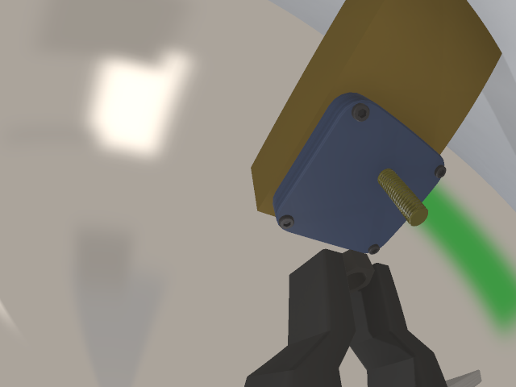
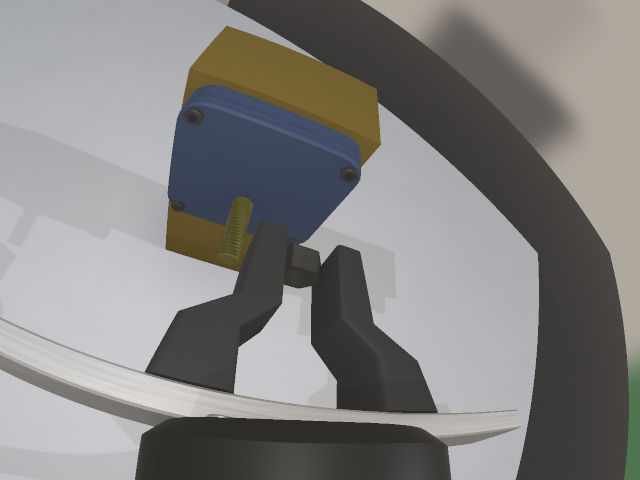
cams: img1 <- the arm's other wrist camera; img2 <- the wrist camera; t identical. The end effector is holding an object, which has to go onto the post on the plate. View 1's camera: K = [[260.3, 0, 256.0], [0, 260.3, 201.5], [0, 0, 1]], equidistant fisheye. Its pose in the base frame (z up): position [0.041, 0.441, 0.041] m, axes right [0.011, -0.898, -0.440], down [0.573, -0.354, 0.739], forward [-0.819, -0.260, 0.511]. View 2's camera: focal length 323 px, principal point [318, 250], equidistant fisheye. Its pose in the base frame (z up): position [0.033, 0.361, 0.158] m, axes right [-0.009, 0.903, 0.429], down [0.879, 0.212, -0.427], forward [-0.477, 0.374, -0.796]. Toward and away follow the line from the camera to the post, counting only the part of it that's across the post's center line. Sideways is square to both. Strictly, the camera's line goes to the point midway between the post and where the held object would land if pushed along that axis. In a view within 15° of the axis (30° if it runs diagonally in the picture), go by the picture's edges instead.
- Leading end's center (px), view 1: [345, 264]
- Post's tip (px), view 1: [419, 217]
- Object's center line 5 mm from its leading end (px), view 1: [350, 277]
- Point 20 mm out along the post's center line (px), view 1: [452, 263]
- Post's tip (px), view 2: [227, 260]
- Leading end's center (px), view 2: [297, 256]
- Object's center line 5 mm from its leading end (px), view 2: [295, 271]
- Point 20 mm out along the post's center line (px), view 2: [214, 315]
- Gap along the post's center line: 3.9 mm
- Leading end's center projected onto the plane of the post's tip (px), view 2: [299, 245]
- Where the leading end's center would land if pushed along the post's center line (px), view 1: [341, 255]

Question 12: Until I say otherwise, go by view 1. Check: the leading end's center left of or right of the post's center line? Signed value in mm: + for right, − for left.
-28.1

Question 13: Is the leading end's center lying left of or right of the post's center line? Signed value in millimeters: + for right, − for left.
-28.1

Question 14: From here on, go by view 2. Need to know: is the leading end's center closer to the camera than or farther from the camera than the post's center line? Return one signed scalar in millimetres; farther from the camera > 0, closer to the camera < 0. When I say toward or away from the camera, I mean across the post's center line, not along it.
-19.3

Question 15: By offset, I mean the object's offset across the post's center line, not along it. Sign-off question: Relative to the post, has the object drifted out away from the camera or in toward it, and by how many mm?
In toward the camera, 19.3 mm

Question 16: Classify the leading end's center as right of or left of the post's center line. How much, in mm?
Right, 21.2 mm

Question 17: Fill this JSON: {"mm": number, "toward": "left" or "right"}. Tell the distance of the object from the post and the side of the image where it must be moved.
{"mm": 21.2, "toward": "left"}
